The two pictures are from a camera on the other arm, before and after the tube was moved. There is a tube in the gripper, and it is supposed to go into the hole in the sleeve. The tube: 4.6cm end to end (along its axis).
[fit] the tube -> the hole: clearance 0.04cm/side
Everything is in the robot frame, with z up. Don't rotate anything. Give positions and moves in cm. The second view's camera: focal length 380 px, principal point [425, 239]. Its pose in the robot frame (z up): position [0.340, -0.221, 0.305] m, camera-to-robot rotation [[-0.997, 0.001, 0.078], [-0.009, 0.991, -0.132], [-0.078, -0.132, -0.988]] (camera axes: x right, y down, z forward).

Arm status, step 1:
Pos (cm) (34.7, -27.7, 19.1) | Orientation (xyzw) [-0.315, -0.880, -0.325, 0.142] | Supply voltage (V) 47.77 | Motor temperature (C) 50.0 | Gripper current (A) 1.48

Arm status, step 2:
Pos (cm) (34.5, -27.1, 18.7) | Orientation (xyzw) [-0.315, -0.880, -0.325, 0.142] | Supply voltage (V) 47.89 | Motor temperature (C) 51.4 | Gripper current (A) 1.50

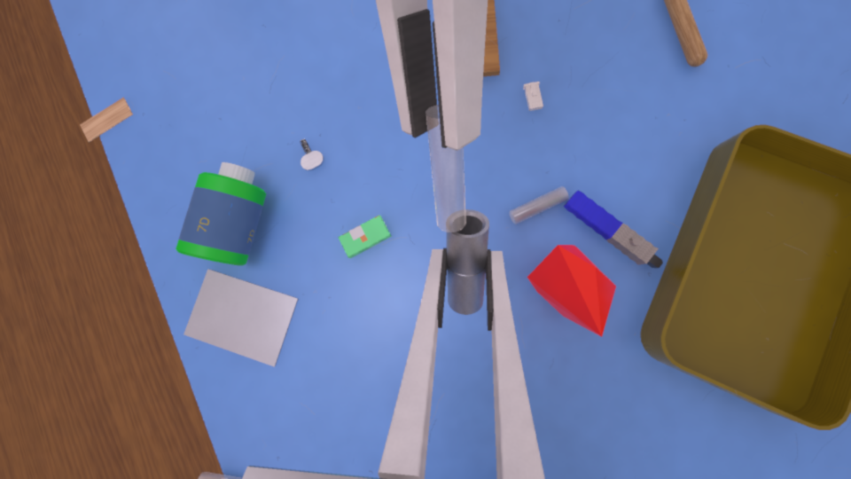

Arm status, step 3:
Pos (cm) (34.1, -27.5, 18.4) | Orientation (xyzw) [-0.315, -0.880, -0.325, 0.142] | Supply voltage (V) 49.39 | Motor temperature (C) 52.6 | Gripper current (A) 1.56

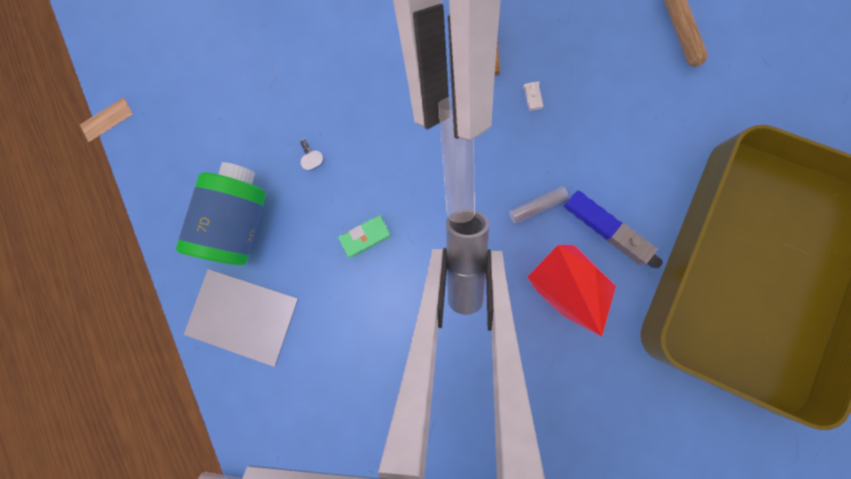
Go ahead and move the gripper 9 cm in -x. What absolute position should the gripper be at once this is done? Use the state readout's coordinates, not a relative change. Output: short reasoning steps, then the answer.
Now at (34.1, -27.5, 18.4)
Move by (-9.0, 0.0, 0.0)
x: 34.1 - 9.0 = 25.1
y: -27.5 + 0.0 = -27.5
z: 18.4 + 0.0 = 18.4
Final answer: (25.1, -27.5, 18.4)

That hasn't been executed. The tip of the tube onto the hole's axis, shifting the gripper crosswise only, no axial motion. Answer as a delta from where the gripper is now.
(-0.3, 0.2, 0.2)
